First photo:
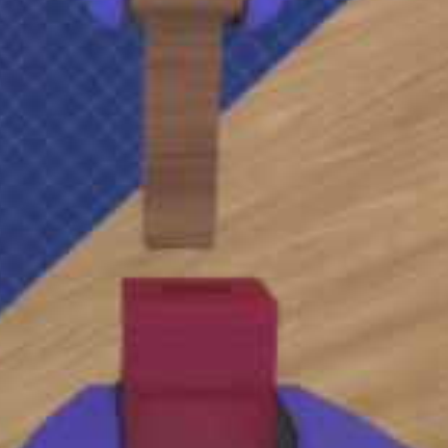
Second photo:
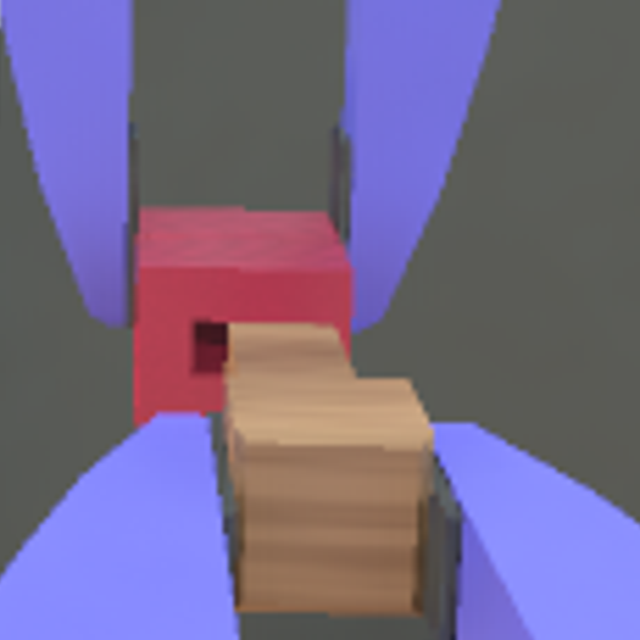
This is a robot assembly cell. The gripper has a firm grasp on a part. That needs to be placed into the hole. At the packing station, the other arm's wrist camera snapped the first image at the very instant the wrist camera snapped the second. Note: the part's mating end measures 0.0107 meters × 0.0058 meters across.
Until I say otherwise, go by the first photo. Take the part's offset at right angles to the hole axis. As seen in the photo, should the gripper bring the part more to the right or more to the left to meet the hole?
It should bring it more to the right.

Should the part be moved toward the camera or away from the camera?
away from the camera
